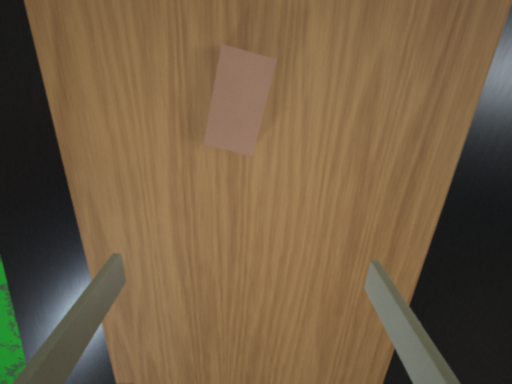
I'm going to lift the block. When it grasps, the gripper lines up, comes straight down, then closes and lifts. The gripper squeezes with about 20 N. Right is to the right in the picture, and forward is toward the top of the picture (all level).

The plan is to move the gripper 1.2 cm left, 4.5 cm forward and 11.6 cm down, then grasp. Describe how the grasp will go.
The fingers miss it, and close on air.

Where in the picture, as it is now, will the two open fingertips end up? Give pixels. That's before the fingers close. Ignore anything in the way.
(163, 117) and (302, 123)

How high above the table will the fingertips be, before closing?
3.2 cm

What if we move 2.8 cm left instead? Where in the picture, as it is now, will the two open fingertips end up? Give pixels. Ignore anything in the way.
(58, 267) and (301, 273)
